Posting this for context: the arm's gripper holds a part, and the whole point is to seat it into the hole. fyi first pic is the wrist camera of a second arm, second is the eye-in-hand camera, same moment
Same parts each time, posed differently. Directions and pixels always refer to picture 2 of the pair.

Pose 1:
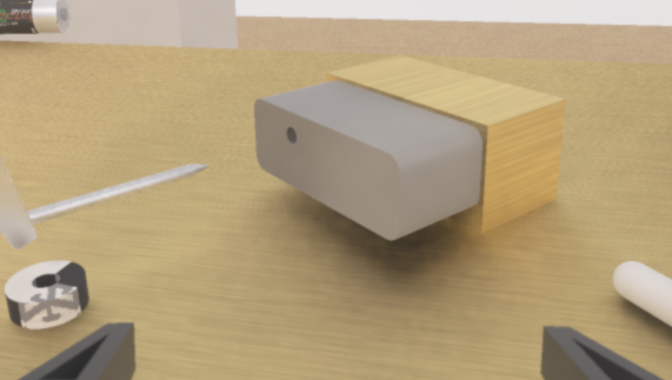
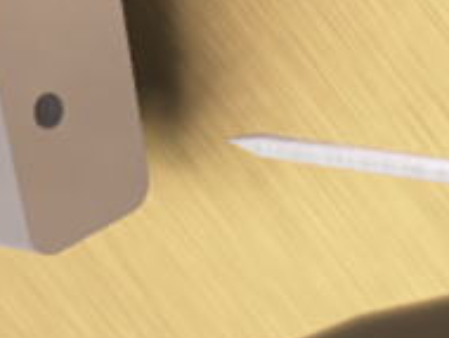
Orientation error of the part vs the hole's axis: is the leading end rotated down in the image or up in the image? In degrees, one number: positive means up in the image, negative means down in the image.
0.0
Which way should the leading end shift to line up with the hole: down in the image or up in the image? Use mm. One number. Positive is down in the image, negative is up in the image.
-0.4
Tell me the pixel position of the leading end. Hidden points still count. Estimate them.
(230, 139)

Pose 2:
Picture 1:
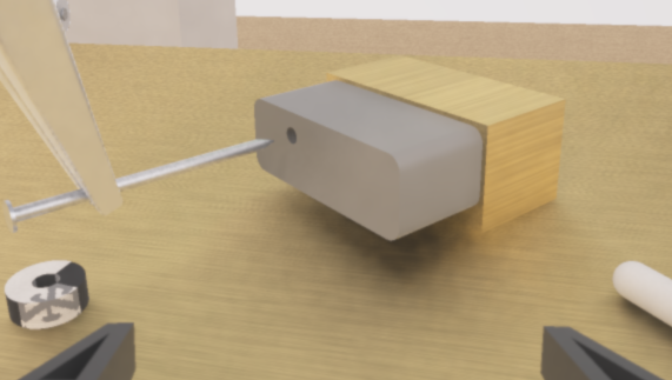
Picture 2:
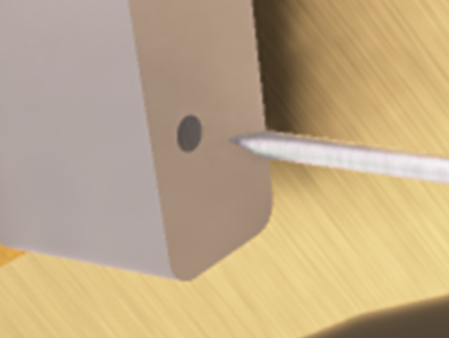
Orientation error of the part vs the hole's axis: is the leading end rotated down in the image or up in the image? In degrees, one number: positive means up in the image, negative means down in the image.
0.0
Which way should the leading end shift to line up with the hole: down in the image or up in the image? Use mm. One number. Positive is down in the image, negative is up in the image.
0.0
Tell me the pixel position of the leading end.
(230, 139)
